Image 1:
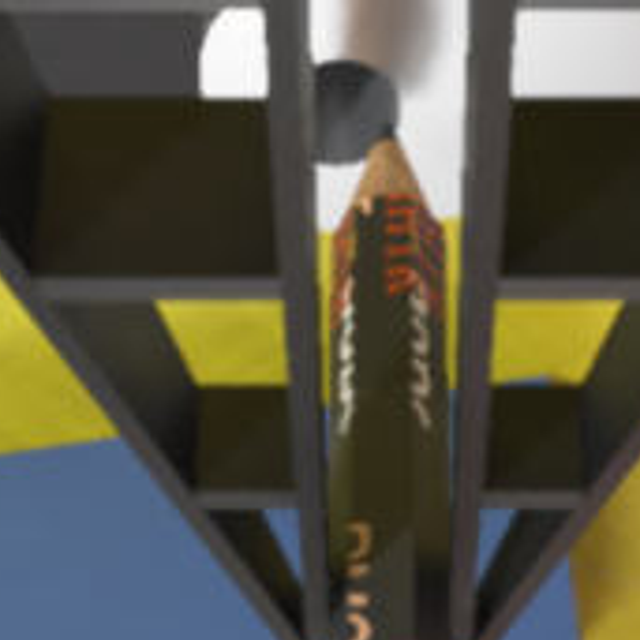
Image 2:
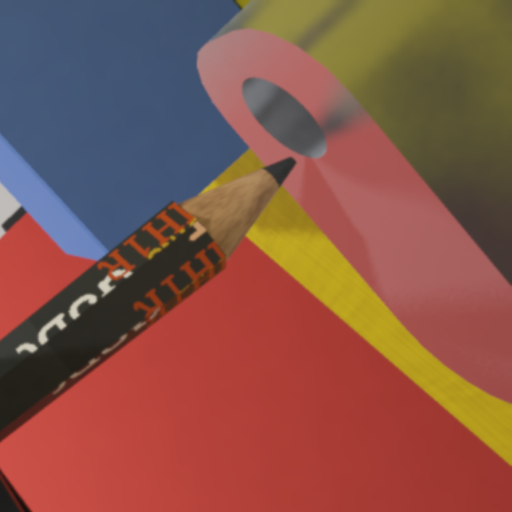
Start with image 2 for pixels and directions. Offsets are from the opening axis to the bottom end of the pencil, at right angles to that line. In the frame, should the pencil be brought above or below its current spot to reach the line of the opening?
Above
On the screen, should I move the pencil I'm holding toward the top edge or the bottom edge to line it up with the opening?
top
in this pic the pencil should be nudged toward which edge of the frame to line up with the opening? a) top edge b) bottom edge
a
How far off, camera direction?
2.0 mm too far from the camera.
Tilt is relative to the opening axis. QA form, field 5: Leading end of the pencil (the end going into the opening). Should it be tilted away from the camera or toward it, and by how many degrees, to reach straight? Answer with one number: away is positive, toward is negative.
3°
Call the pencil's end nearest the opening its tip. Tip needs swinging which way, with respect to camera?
Away from the camera.
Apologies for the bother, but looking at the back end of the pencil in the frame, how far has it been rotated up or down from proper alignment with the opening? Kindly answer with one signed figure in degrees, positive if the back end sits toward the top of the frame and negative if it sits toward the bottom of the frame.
+4°
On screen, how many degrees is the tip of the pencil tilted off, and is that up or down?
4°, down
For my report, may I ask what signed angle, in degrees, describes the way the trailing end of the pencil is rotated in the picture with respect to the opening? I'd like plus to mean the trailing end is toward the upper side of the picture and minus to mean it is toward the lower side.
+4°
